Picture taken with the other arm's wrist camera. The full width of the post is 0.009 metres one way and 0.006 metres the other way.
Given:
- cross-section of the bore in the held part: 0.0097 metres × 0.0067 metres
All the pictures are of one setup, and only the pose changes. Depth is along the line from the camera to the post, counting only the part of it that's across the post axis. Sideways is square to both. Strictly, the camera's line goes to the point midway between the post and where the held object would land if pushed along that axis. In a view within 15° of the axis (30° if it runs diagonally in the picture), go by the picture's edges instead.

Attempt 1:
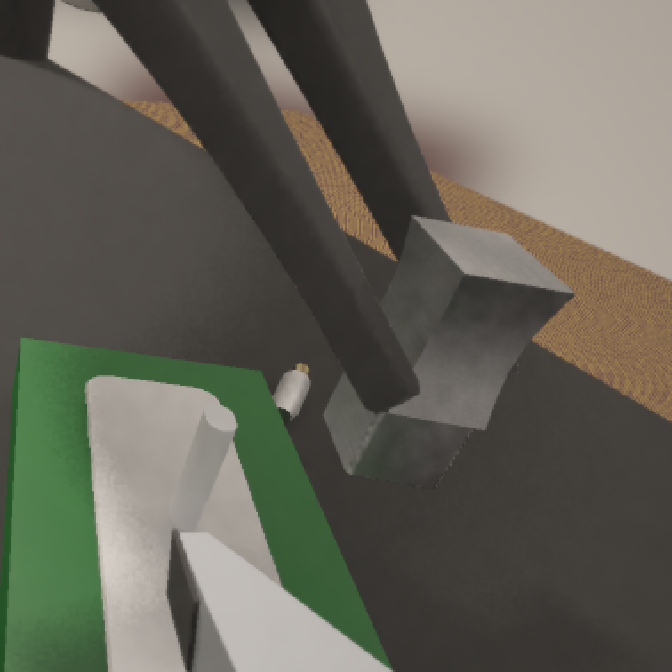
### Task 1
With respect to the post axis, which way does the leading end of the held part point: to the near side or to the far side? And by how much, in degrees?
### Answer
0 deg
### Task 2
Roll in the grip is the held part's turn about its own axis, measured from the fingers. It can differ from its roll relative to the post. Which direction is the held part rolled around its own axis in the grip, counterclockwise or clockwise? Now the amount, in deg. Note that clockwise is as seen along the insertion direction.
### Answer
32 deg clockwise
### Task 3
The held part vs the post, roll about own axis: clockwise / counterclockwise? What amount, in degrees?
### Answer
4 deg clockwise

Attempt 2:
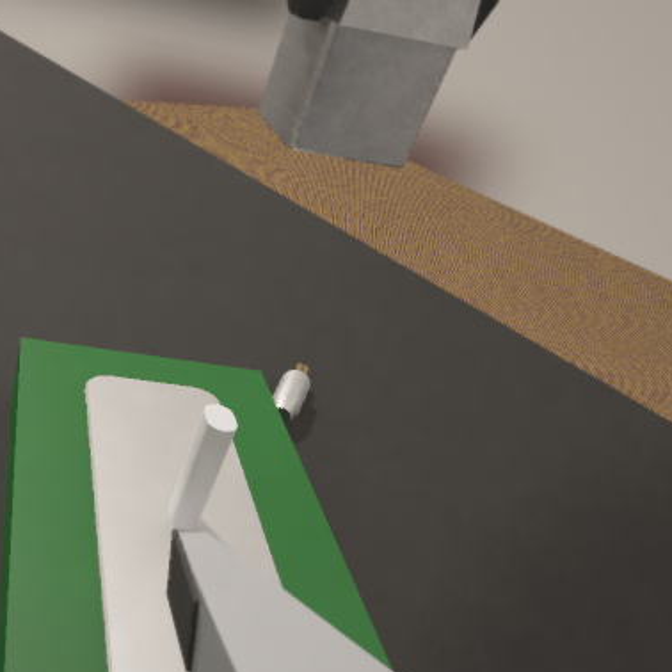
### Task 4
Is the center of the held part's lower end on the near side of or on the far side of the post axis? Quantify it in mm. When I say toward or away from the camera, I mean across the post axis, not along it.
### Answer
0.0 mm
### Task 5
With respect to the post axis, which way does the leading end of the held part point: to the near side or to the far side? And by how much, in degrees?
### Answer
0 deg
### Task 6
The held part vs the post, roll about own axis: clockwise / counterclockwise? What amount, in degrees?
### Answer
0 deg

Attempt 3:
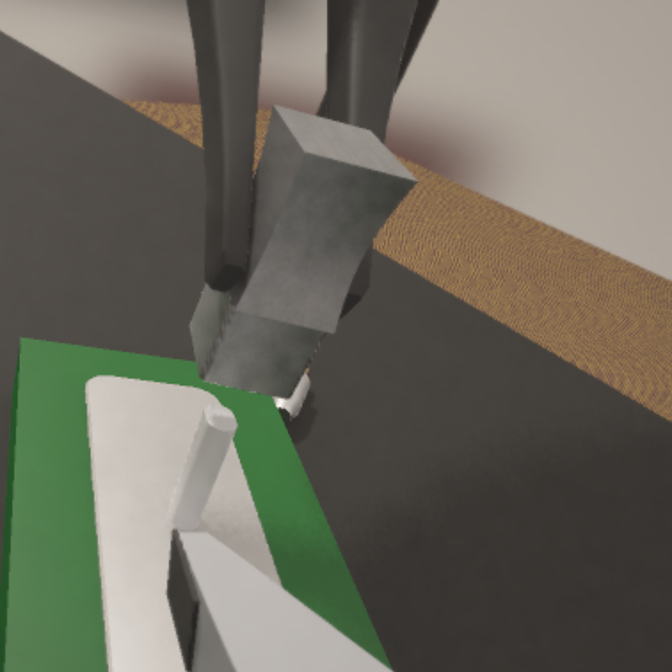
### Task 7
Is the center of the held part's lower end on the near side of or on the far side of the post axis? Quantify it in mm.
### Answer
2.1 mm to the far side
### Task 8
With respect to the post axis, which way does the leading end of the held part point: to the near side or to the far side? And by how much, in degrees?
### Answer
1 deg to the far side
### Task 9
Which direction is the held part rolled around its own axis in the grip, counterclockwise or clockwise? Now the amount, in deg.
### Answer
0 deg
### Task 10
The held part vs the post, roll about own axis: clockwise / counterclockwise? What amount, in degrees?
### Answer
3 deg clockwise
